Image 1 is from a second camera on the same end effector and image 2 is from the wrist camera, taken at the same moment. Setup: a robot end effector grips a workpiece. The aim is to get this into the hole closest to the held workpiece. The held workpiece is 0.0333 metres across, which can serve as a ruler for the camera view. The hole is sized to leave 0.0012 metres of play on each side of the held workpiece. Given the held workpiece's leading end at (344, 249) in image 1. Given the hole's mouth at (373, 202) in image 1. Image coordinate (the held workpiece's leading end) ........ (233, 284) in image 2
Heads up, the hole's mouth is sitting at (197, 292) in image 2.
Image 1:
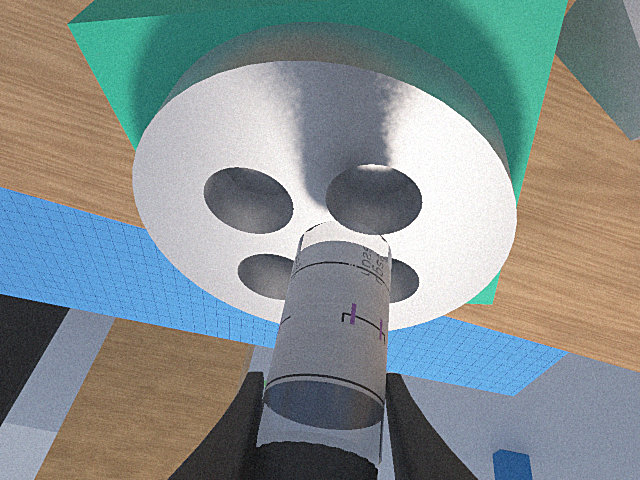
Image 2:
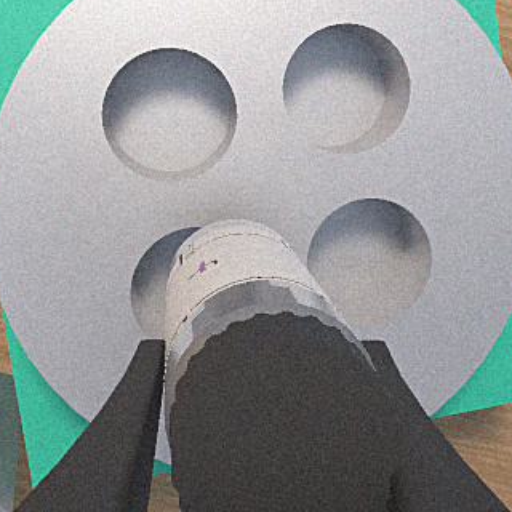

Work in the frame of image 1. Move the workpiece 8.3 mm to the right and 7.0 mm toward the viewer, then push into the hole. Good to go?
Yes. It's already straight, so go ahead.

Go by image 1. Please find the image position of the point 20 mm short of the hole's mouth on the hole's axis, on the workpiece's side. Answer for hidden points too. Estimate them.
(369, 243)

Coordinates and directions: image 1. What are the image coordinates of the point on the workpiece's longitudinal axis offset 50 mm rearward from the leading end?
(326, 382)

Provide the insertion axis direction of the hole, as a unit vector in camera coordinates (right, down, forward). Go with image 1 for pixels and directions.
[0.14, -0.75, 0.65]

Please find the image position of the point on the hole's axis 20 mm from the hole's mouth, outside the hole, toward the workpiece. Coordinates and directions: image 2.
(200, 315)

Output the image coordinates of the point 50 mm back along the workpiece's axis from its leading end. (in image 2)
(258, 360)

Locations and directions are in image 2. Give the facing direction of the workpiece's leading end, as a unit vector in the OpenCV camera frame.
[-0.12, -0.06, 0.99]

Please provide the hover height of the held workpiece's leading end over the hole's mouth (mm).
18.0 mm

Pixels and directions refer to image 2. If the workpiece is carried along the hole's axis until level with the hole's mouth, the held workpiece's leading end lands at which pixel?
(227, 266)

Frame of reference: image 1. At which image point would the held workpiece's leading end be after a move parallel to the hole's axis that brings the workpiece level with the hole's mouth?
(349, 213)

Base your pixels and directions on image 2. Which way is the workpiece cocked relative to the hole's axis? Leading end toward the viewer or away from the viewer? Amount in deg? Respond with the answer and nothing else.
0°
